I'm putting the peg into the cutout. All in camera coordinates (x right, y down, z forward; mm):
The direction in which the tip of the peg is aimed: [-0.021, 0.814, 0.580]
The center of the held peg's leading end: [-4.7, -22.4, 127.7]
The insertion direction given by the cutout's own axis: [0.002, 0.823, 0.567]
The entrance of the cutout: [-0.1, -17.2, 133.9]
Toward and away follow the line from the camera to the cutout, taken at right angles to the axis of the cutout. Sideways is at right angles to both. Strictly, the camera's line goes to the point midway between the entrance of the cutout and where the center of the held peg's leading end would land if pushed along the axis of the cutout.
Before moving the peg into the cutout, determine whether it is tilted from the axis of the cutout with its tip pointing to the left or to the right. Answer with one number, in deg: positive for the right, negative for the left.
-1

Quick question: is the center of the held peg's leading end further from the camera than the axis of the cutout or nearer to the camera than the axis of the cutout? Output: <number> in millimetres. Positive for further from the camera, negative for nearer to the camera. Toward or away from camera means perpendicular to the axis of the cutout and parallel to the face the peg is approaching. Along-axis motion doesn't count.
-2.1

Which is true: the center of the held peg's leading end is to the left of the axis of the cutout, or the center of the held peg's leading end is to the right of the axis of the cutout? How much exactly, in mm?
4.5 mm left

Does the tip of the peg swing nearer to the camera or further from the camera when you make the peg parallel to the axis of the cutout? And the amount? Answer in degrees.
1 deg nearer
